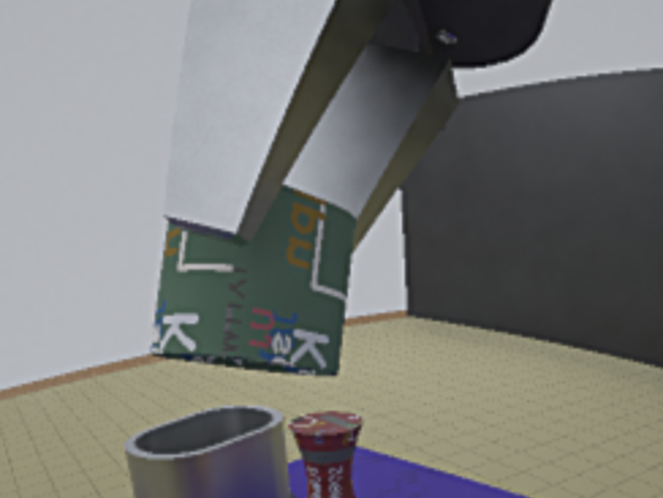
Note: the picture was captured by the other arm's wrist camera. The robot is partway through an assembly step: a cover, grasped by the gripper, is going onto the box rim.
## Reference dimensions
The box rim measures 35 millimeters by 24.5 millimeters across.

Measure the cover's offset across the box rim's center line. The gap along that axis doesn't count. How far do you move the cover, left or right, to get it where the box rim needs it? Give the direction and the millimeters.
10.1 mm left
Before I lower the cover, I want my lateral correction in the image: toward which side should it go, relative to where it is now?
The left.
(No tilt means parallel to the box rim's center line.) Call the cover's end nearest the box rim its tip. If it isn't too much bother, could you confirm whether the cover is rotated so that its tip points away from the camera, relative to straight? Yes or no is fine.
No
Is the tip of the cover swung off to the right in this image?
No.
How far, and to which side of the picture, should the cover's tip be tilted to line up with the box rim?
13° to the right
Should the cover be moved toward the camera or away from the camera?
away from the camera
